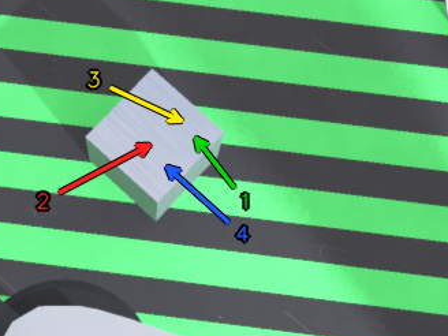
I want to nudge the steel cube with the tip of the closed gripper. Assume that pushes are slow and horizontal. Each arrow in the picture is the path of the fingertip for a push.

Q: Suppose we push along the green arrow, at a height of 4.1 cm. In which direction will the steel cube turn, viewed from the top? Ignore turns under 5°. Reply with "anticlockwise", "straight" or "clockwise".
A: anticlockwise
